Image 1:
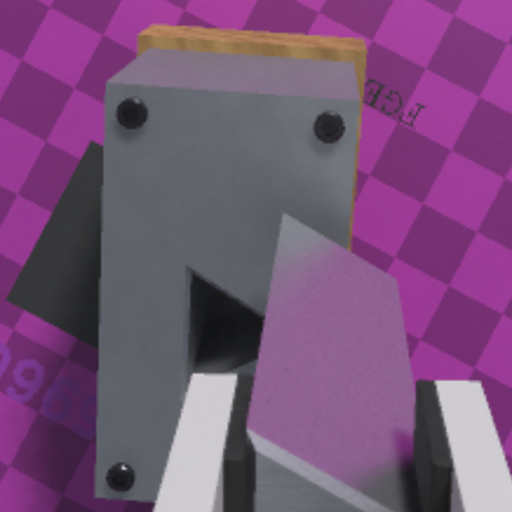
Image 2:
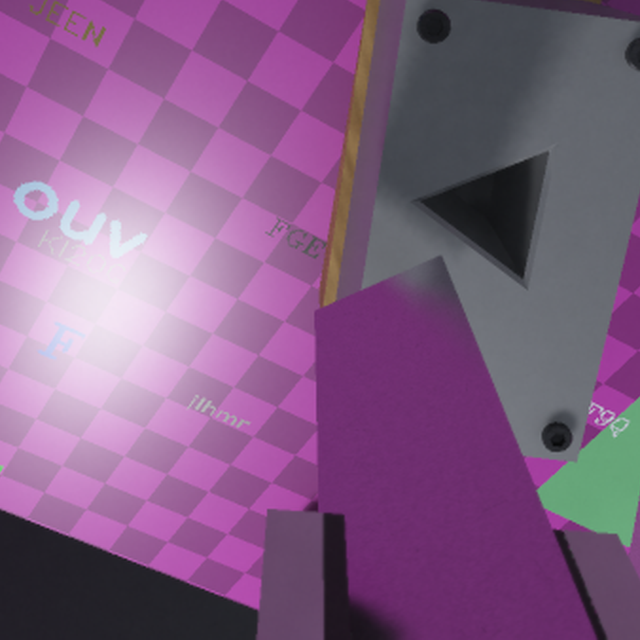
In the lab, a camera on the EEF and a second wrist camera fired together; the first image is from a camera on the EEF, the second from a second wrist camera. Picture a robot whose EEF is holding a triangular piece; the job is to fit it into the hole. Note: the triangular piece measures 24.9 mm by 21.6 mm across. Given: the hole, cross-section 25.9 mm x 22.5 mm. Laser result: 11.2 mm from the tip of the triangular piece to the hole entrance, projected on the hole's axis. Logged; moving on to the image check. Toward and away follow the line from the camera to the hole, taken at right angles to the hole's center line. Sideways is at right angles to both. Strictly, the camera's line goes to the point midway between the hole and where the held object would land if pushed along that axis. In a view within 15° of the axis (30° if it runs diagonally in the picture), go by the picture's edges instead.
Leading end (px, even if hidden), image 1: (320, 275)
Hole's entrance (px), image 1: (224, 336)
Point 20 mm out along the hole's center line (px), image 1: (215, 375)
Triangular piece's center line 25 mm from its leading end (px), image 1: (318, 320)
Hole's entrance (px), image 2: (498, 212)
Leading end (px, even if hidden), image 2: (393, 314)
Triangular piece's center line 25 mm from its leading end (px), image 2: (407, 378)
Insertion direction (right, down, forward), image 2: [0.00, -0.27, 0.96]
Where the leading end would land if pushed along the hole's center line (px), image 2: (388, 290)
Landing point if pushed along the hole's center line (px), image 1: (320, 257)

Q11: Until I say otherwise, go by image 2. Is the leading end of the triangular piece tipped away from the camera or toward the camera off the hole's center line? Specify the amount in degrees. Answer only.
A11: 0°

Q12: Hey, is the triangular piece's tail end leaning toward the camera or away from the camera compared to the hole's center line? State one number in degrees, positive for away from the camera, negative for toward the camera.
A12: 0

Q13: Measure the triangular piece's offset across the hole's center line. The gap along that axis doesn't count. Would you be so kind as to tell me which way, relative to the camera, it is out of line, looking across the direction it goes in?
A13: Away from the camera

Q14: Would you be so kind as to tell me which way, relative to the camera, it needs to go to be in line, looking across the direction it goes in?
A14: Toward the camera

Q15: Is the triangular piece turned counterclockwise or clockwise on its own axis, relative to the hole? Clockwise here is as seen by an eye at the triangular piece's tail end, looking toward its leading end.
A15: Counterclockwise

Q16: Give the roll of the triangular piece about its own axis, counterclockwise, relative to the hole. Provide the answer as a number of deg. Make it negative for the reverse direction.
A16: 3
